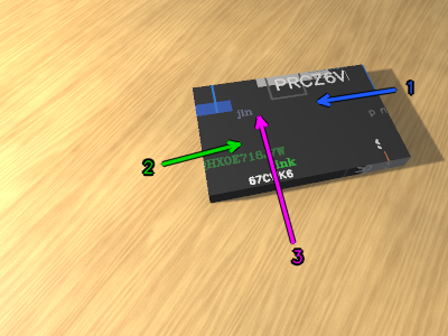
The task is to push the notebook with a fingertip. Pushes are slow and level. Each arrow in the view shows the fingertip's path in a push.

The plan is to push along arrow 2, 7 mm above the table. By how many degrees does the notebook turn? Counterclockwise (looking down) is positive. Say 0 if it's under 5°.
0
